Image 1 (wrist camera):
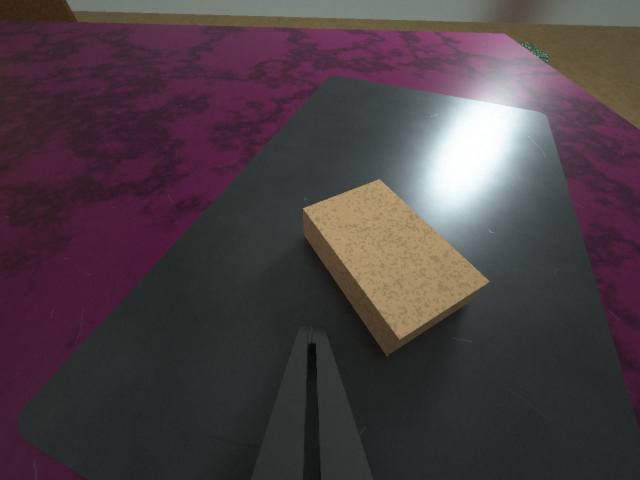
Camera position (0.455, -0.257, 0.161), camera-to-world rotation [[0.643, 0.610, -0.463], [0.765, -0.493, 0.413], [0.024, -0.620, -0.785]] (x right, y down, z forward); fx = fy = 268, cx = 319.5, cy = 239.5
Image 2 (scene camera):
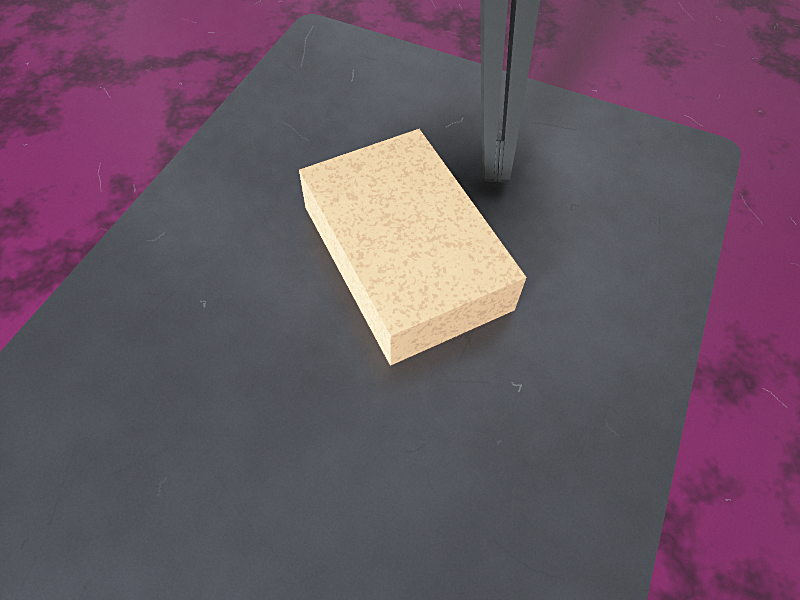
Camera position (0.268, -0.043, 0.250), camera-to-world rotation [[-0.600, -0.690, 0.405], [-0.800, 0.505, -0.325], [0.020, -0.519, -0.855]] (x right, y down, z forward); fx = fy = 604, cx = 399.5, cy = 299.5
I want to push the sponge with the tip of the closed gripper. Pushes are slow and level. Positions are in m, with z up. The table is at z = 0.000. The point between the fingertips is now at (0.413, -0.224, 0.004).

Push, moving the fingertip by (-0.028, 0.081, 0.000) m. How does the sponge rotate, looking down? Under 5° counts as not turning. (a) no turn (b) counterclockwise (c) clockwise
c

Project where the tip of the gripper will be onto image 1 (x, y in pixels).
(371, 236)

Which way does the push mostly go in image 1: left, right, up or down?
up

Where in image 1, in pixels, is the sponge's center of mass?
(382, 254)

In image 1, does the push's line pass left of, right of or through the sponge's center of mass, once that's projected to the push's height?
Left of it

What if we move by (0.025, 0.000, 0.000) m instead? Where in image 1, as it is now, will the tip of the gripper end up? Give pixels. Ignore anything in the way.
(340, 369)
